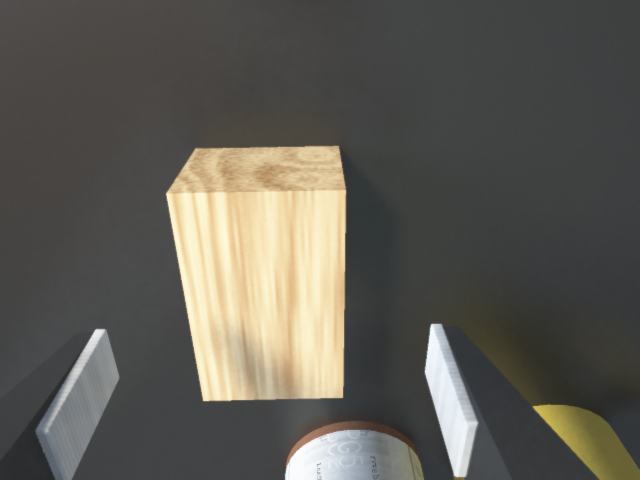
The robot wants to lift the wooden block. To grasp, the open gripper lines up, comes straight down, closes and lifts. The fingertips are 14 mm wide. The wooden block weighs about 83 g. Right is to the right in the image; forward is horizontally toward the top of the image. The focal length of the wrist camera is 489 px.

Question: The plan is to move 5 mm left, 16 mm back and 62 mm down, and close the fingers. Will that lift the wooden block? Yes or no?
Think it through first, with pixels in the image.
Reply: Open fingertips: (169, 267) and (370, 264)
Their height above the table: 13 mm
Way in: clear.
The fingers overlap it by 25 mm from their tips.
Width at the pads: 47 mm
Once gripped, the pads press on it head-on.
Weight: about 83 g
Center of mass: (270, 274), 1 mm horizontally from the middle of where it's gripped
The pads can hold that.
Answer: Yes

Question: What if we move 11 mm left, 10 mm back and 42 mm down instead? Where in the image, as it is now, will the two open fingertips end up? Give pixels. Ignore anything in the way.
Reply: (132, 283) and (359, 280)

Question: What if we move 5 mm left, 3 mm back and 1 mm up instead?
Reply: (91, 366) and (403, 361)

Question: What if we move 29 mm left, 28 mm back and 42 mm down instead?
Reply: (86, 331) and (302, 327)

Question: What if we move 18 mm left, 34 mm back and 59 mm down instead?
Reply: (140, 314) and (334, 311)

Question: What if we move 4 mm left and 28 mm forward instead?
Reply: (65, 245) and (423, 240)

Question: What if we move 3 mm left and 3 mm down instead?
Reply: (105, 343) and (410, 338)
